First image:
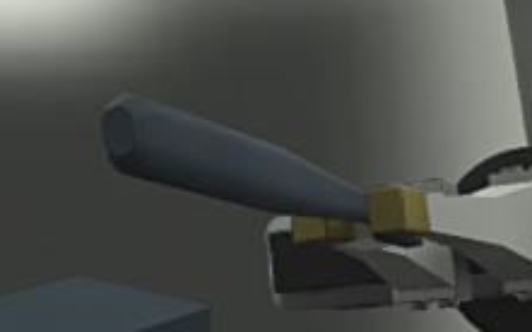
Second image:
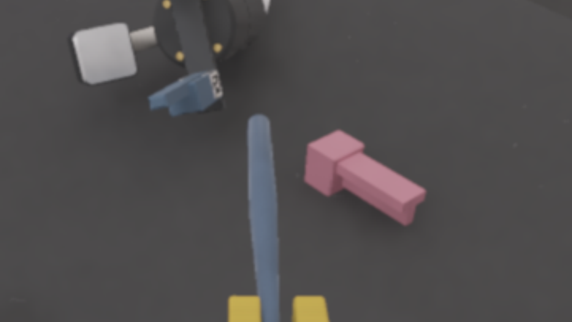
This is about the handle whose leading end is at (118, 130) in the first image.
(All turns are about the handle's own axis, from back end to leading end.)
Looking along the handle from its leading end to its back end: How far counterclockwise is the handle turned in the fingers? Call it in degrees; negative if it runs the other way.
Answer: 4.4
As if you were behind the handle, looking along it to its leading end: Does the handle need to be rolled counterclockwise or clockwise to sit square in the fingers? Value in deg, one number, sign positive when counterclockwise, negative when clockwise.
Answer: 4.4
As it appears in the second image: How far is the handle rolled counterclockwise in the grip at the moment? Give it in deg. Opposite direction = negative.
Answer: -4.4
